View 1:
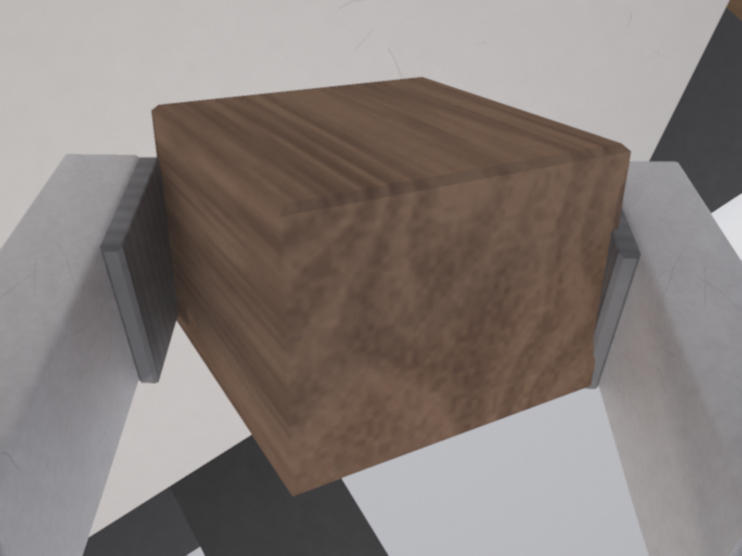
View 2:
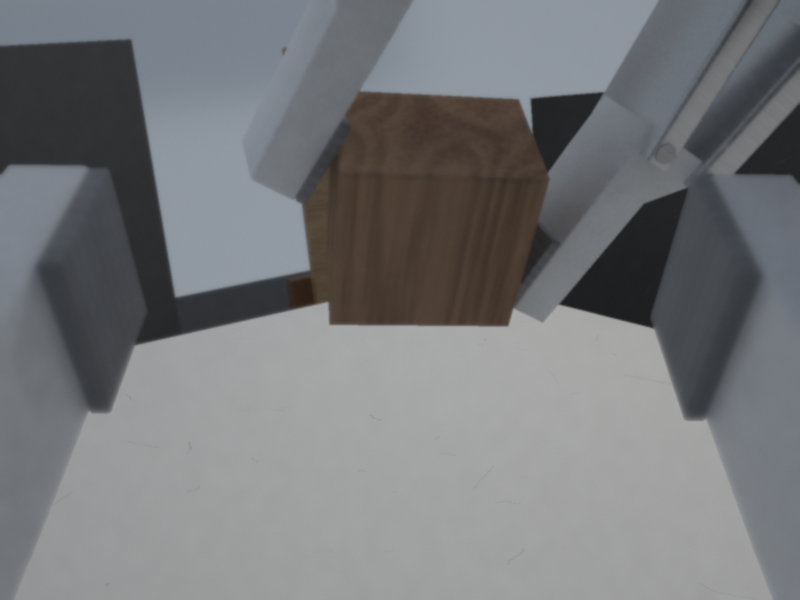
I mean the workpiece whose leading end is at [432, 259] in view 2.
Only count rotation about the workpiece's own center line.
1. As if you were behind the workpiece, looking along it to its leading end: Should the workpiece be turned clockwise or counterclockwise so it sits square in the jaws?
counterclockwise
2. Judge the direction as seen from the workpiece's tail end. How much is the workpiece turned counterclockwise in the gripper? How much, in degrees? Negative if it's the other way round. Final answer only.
-30
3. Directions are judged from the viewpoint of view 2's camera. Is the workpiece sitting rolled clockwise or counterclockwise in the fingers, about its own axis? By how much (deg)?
counterclockwise, 30 deg
